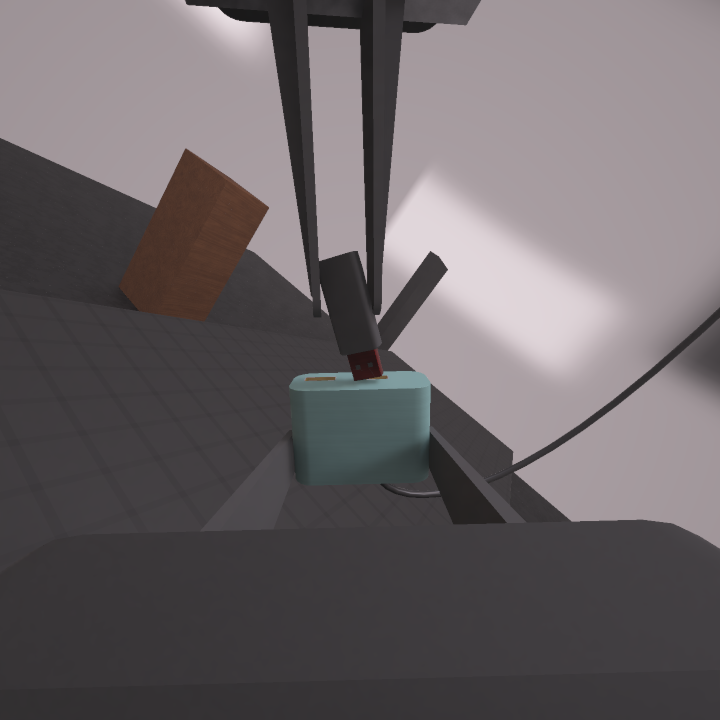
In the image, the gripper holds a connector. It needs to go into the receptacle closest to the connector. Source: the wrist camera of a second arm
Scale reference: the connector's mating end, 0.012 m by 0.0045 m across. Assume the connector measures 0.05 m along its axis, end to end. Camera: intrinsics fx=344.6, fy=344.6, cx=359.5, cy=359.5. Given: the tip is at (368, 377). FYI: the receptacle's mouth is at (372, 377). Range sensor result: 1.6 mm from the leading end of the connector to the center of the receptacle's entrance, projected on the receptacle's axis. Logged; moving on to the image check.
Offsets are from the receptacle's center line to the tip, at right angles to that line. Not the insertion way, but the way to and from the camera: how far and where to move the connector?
5.2 mm farther from the camera
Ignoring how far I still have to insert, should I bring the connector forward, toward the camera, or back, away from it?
I should bring it back.
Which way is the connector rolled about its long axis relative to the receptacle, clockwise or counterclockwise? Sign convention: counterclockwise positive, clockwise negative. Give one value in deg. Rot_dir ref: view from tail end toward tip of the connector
-15
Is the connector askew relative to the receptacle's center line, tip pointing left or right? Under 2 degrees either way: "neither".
Right
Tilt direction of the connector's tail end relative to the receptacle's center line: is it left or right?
Left
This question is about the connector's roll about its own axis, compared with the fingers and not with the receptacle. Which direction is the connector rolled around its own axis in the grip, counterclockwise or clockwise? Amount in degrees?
Clockwise, 23 degrees
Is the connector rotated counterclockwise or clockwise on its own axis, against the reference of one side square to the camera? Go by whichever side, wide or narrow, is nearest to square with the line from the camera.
Clockwise
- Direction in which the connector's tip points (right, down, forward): [0.26, 0.94, 0.22]
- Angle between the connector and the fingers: 14 degrees
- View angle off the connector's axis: 74 degrees
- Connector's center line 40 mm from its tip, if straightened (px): (367, 278)
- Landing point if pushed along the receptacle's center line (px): (369, 380)
